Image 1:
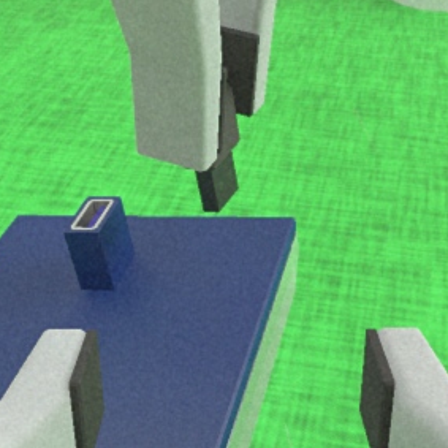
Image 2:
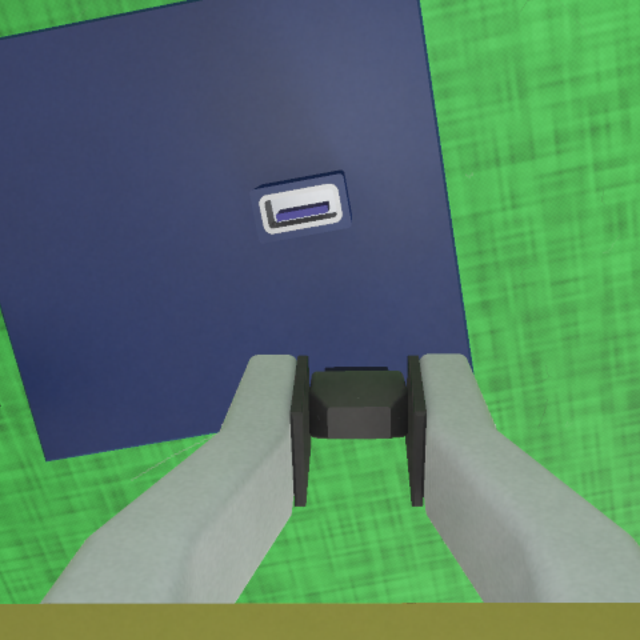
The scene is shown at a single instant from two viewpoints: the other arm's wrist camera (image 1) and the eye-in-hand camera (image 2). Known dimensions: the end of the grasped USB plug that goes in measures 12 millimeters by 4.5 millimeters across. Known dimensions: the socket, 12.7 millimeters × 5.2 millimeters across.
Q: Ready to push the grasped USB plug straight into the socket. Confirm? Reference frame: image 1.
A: No. Swing the grasped USB plug's rear end 2° closer to the camera, pivoting on its tip. Twist it 10° counterclockwise, as seen from its rear end. Move the grasped USB plug 31.8 mm left and 9.2 mm farther from the camera. Then slide it straight in.

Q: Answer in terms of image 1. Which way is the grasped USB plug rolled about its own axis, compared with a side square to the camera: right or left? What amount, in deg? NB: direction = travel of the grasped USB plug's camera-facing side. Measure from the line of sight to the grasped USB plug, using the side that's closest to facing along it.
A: 29° left

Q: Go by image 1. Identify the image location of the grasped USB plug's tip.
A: [221, 200]

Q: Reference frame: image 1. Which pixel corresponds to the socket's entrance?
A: [92, 214]

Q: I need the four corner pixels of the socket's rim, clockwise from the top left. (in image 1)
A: [92, 201], [110, 201], [93, 227], [73, 227]

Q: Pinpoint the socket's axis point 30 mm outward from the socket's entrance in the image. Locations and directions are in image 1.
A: [60, 99]

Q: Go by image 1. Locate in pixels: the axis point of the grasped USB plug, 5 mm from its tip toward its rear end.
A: [217, 181]

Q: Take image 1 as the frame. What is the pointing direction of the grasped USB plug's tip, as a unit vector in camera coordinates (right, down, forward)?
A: [0.17, 0.77, 0.61]

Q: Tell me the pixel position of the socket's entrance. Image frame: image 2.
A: [300, 209]

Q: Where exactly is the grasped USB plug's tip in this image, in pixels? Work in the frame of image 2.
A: [356, 378]

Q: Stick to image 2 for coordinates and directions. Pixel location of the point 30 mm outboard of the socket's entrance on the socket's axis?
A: [288, 226]

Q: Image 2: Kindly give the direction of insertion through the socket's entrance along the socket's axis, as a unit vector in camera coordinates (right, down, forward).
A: [0.01, -0.28, 0.96]

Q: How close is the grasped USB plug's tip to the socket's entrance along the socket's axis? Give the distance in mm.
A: 1.4 mm

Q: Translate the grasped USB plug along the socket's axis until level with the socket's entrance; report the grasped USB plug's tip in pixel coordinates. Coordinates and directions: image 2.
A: [356, 376]

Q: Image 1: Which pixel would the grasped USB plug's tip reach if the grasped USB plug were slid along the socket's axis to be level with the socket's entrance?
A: [222, 205]
